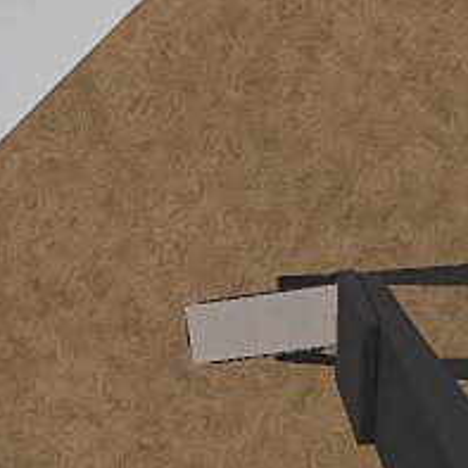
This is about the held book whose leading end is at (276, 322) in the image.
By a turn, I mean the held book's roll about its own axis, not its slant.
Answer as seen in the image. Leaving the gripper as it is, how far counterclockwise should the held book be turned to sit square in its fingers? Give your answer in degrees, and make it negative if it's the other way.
-9.2

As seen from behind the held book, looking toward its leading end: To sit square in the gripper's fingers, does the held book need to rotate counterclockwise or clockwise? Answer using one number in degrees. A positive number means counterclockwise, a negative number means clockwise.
9.2

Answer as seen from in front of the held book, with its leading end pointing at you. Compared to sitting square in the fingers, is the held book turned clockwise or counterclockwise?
Counterclockwise

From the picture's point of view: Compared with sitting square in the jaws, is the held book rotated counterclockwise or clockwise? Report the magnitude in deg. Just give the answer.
9.2° counterclockwise
